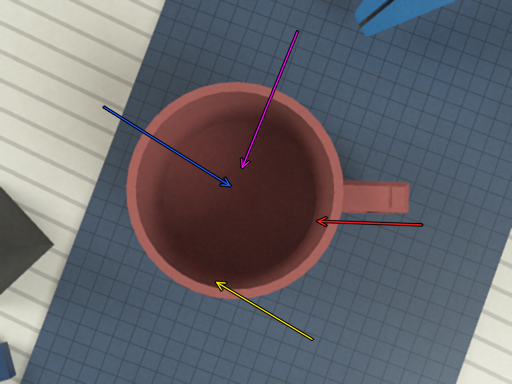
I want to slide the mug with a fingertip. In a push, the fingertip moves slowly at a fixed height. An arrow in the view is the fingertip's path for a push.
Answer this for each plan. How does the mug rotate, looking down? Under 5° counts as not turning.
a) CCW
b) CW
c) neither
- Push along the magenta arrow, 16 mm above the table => a
